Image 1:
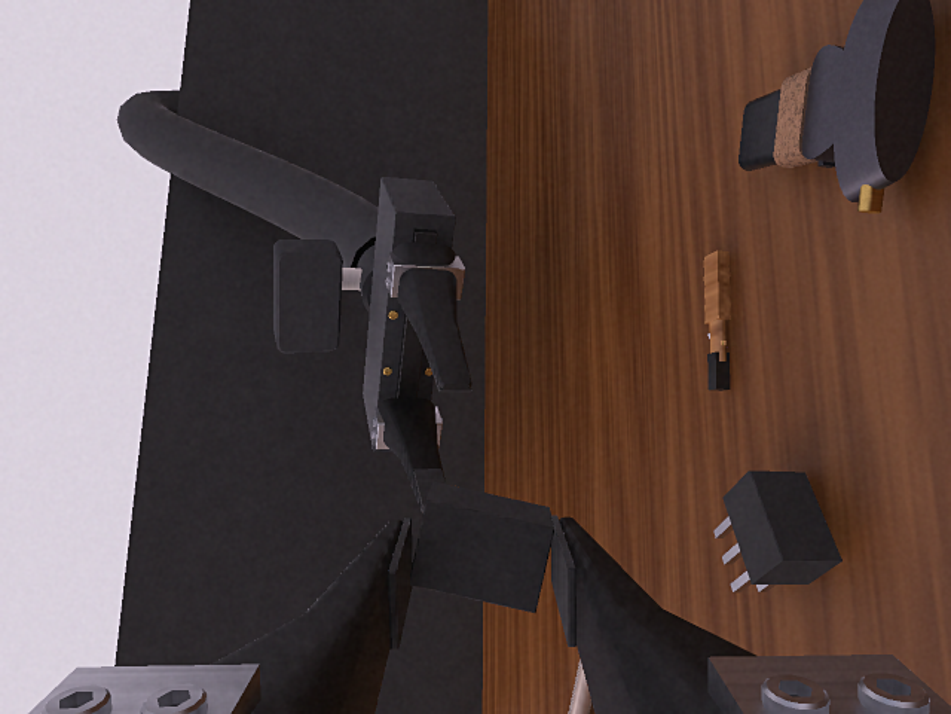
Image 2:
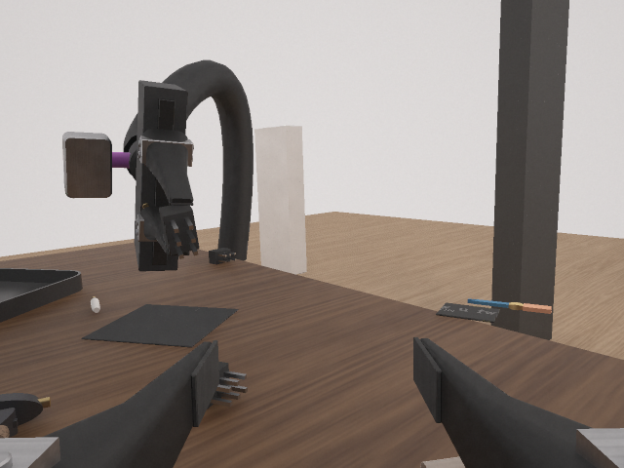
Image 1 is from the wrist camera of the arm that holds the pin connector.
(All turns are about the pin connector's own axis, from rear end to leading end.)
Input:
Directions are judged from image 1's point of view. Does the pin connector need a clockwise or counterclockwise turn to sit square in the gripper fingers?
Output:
counterclockwise
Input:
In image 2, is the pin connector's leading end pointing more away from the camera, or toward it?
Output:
toward
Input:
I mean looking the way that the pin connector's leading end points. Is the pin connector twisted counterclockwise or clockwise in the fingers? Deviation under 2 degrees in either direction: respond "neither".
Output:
clockwise
